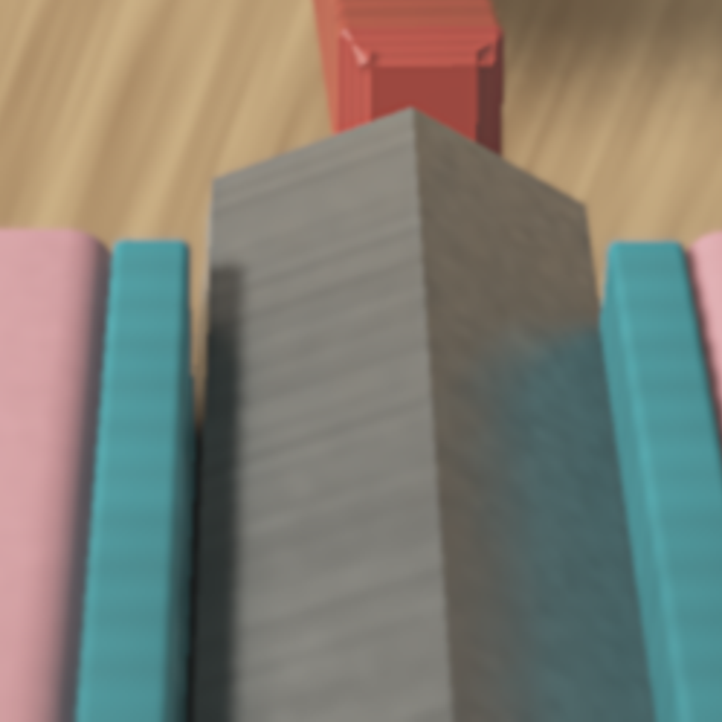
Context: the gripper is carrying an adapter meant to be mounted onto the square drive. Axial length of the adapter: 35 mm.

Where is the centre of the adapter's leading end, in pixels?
(387, 265)
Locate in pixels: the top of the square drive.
(423, 116)
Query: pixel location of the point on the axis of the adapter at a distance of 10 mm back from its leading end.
(398, 492)
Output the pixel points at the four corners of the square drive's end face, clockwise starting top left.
(355, 51), (493, 50), (491, 180), (354, 182)
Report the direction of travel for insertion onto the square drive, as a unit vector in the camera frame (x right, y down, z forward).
[-0.03, -0.25, 0.97]
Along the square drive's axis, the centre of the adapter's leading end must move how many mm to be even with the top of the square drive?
12.3 mm
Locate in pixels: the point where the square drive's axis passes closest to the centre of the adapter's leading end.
(455, 244)
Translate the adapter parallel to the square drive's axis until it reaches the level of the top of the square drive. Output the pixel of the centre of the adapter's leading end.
(363, 135)
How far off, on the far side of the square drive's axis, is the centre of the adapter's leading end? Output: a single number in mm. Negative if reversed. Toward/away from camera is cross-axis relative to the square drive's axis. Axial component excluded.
+0.3
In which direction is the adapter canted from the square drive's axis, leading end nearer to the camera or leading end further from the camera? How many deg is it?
19° nearer
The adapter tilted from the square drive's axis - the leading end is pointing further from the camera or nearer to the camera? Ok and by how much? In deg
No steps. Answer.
19° nearer
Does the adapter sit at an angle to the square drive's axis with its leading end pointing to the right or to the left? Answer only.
right
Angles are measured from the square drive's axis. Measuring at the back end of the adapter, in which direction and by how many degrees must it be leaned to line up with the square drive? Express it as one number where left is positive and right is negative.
-6°
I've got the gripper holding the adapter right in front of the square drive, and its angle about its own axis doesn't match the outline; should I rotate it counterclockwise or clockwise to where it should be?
Rotate it 25° clockwise.
